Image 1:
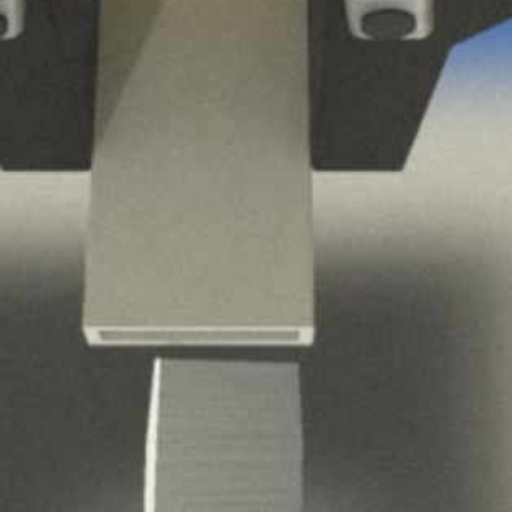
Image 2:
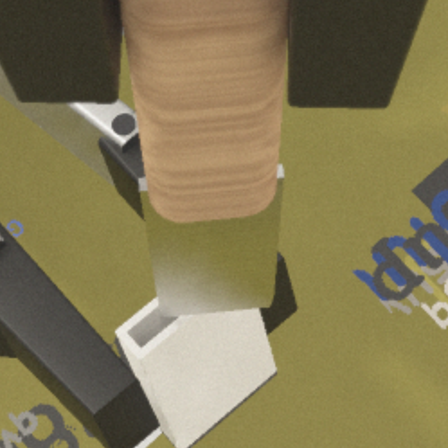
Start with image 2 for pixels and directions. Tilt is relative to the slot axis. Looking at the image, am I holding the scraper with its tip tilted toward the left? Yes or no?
Yes
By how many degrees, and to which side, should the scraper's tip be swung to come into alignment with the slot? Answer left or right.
4 degrees, right
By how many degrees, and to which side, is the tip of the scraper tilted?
4° to the left
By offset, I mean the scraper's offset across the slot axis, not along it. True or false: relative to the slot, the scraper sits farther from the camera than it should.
False
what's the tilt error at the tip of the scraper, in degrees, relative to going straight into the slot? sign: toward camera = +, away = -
-13°
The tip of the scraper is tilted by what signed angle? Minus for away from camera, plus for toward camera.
-13°
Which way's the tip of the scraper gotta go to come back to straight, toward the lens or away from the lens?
Toward
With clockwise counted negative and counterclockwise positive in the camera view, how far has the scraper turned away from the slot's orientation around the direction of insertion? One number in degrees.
-35°
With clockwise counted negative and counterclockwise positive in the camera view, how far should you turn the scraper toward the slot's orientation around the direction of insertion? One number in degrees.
+35°
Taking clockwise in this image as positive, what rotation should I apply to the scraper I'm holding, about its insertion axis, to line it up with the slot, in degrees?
-35°
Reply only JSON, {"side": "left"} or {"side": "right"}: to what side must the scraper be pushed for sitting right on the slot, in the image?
{"side": "left"}
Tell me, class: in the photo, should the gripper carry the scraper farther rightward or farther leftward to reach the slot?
It should carry it farther leftward.
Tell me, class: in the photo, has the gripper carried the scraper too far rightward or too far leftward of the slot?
It has carried it too far rightward.
